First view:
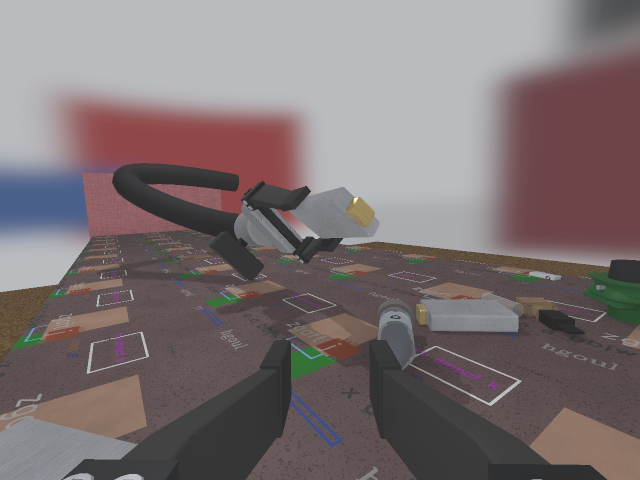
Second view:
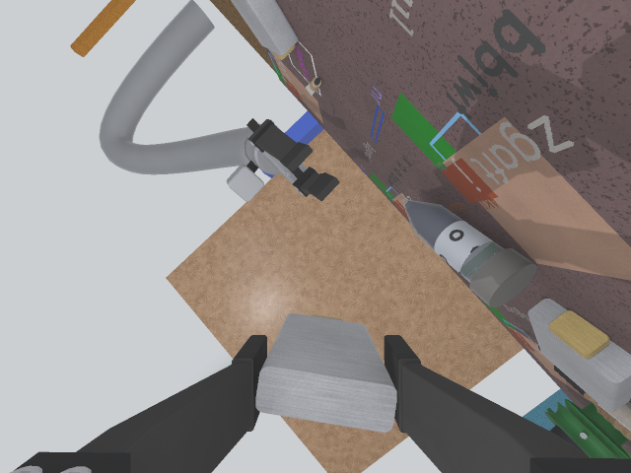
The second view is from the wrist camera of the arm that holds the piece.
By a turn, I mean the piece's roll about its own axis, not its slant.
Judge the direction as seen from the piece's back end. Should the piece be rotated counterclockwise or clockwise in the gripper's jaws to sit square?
counterclockwise

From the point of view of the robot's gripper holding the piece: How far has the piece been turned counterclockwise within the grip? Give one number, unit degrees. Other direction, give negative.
-9
